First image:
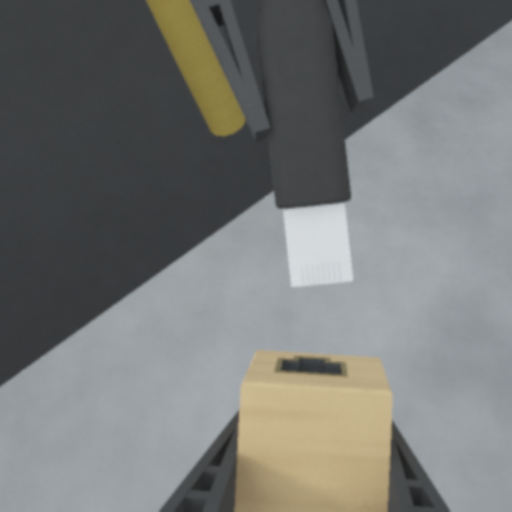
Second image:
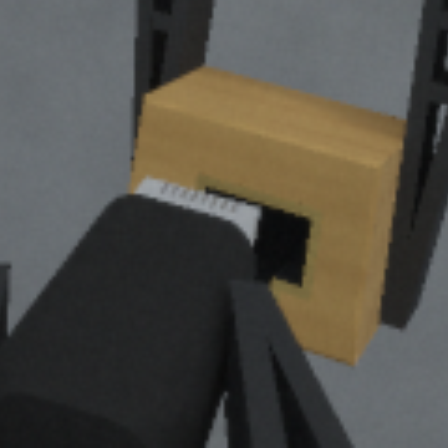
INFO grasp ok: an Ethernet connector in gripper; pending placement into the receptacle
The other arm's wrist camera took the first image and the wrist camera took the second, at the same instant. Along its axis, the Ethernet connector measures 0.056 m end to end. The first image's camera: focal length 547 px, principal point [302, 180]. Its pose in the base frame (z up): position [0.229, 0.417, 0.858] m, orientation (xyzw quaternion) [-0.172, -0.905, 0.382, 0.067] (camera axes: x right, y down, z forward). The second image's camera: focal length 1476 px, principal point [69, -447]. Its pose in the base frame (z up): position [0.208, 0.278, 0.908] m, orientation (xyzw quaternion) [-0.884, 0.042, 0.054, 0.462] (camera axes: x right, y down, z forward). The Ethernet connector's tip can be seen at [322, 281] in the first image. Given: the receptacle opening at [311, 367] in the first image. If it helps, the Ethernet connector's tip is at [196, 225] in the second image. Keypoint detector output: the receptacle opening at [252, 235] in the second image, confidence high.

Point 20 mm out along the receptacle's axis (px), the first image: [315, 268]
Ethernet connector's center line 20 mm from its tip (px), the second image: [160, 294]
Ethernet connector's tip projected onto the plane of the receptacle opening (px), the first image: [318, 375]
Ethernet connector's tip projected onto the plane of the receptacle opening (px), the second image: [247, 185]
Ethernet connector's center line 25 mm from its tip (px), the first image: [308, 153]
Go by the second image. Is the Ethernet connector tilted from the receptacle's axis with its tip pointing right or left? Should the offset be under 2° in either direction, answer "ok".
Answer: Left
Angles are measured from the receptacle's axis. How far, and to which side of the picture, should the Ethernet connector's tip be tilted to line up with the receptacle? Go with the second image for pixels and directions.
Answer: 9° to the right
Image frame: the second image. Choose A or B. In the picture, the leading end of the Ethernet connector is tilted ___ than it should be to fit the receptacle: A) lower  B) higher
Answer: B
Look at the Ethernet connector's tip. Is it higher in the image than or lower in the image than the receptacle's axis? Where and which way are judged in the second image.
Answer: Higher
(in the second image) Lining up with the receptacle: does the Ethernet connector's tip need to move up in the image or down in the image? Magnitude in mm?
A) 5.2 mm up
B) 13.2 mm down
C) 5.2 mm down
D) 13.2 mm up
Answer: C
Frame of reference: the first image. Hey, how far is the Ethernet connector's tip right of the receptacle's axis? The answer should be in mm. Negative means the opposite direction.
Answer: 1.5
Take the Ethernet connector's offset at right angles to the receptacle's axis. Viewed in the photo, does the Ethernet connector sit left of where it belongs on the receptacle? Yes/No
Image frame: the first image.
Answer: No
